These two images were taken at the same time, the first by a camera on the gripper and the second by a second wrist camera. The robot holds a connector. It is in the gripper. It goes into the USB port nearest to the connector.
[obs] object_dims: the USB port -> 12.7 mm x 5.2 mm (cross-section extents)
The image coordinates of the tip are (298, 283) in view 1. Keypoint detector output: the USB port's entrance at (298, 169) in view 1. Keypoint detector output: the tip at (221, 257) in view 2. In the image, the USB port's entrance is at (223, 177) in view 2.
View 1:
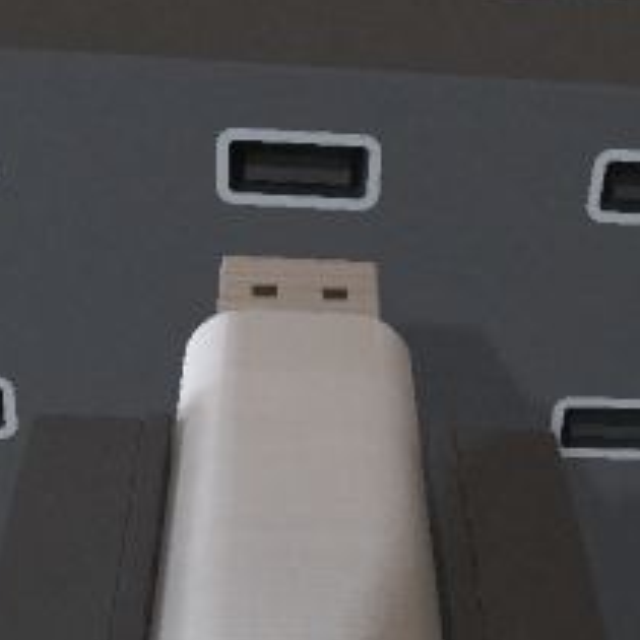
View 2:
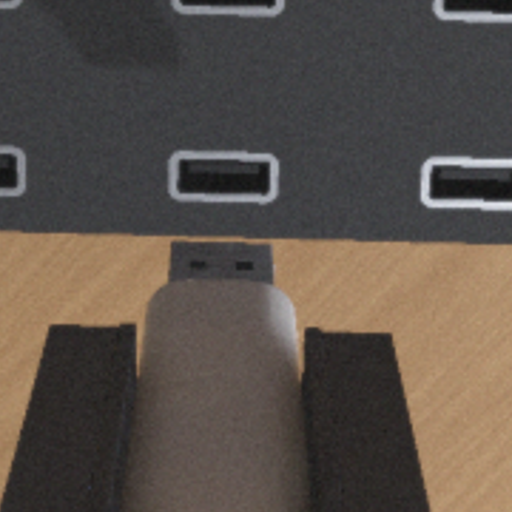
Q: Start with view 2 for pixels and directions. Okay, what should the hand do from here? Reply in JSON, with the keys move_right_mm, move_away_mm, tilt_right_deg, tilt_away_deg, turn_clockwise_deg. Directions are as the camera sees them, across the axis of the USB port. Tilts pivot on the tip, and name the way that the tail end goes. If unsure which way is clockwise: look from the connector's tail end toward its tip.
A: {"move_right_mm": 0.0, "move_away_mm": 0.0, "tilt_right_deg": 0, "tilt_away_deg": 0, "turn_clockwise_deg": 0}
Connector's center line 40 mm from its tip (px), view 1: (297, 615)
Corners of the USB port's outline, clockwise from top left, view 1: (228, 138), (370, 146), (366, 199), (228, 192)
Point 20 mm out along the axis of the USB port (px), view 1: (298, 273)
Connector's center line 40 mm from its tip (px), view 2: (216, 495)
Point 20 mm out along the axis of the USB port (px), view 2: (221, 250)
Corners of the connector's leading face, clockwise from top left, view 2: (171, 239), (272, 242), (271, 276), (170, 273)
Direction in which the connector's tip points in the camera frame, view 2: [0.01, -0.25, 0.97]
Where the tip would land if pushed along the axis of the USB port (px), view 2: (223, 177)
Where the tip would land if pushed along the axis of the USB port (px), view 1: (298, 169)
